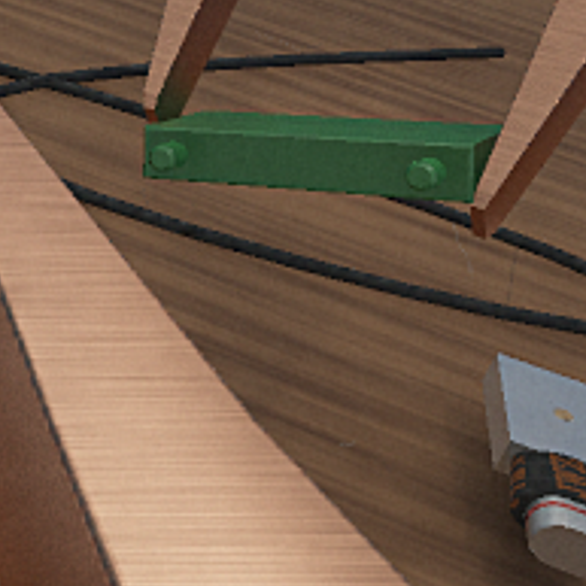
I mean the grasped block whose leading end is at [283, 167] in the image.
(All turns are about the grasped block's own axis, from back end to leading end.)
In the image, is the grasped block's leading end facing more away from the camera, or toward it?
toward

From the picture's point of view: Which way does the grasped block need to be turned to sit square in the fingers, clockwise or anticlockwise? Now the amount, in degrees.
14° clockwise

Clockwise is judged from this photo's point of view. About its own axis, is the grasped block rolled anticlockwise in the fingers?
yes

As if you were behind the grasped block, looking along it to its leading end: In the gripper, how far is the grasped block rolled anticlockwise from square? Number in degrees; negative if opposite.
-14

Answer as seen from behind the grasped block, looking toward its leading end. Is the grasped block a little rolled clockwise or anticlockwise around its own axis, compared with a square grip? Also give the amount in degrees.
14° clockwise
